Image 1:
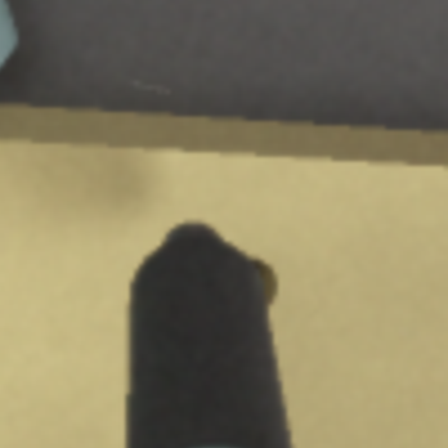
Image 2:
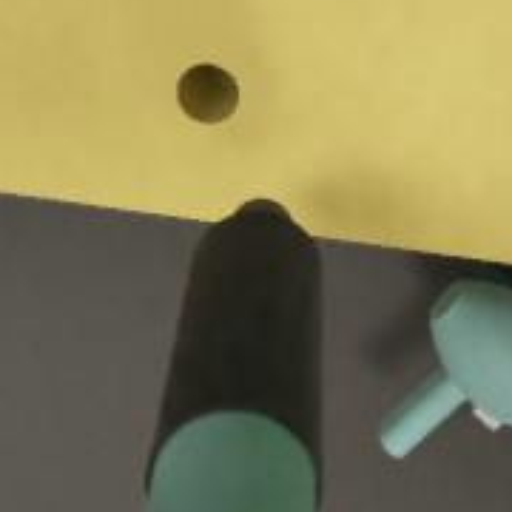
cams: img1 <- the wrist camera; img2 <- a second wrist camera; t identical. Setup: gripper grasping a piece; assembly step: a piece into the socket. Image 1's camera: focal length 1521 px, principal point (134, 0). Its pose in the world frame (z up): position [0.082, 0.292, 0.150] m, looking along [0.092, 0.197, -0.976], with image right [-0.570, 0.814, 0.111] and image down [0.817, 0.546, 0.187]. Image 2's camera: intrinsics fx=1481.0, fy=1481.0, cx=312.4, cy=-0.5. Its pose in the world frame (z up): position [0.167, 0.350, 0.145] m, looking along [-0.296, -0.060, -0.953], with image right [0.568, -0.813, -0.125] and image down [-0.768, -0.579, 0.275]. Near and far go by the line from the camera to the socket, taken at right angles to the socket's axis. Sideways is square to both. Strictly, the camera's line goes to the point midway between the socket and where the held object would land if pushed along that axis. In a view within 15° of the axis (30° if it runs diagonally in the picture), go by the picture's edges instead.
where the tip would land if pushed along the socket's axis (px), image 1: (176, 208)
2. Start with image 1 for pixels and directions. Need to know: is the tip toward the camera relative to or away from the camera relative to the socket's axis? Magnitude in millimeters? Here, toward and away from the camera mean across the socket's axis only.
toward, 10.4 mm
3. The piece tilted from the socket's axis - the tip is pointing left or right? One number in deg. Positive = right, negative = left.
7
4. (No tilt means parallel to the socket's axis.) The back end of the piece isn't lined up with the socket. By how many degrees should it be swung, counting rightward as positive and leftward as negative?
+7°
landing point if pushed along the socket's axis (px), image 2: (278, 177)
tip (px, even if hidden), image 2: (262, 221)
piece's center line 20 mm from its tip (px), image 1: (200, 347)
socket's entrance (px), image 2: (208, 94)
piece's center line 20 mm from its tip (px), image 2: (251, 318)
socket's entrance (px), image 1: (246, 287)
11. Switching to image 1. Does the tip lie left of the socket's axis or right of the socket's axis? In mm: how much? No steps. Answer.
left, 2.8 mm
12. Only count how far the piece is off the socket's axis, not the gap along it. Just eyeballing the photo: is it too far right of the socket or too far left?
It's too far left.
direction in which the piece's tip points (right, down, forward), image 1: [0.01, -0.23, 0.97]
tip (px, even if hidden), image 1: (192, 244)
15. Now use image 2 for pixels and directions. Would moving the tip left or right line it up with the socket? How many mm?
left, 9.6 mm
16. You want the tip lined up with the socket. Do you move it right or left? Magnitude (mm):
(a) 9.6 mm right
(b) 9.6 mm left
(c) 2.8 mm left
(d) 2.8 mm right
b
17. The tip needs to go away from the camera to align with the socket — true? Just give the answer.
no
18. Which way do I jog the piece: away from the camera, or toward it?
toward
